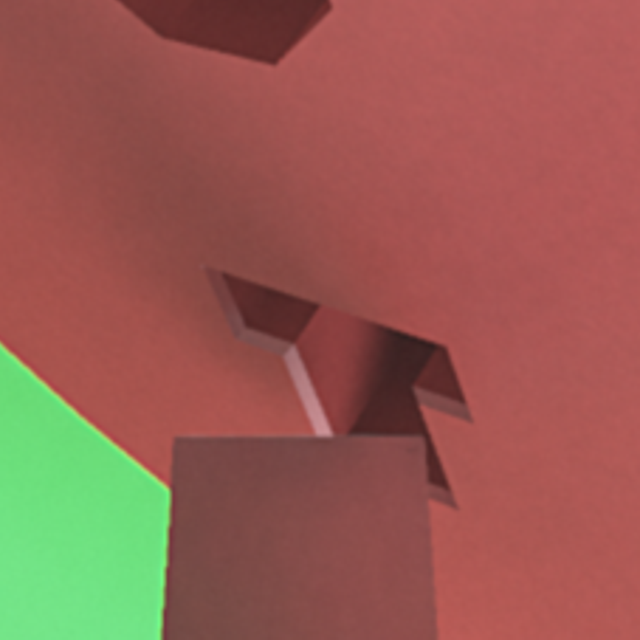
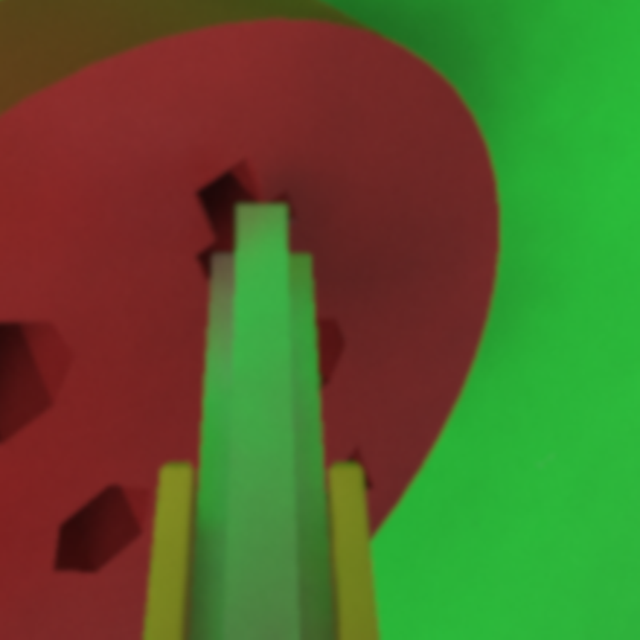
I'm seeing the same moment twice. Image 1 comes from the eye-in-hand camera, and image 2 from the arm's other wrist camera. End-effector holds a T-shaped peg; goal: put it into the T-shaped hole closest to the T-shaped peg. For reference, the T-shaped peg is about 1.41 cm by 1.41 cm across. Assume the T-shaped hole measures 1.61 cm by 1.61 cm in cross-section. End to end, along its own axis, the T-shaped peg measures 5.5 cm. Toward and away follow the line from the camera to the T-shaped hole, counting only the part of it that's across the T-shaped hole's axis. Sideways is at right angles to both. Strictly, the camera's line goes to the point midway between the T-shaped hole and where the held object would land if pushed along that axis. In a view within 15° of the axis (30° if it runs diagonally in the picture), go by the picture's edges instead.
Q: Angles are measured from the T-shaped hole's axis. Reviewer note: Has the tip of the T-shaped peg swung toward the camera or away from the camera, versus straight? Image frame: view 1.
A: The tip has swung 22° away from the camera.

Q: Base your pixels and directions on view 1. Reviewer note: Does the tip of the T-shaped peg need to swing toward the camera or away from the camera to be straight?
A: The tip needs to swing 22° toward the camera.

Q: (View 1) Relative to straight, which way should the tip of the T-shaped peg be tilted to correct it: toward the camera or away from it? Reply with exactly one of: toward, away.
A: toward

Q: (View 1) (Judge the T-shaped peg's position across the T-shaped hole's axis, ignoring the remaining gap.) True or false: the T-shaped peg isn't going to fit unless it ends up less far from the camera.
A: True

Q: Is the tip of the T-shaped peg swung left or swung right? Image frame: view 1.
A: It's swung left.

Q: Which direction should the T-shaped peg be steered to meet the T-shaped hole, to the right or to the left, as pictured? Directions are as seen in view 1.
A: It should be steered to the left.

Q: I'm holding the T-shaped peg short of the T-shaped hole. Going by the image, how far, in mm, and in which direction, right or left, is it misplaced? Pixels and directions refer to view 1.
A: 1 mm, right

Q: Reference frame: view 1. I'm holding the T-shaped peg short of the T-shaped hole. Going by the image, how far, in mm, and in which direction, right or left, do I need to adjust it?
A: 1 mm, left

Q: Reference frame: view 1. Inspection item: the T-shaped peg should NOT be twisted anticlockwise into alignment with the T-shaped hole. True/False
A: False
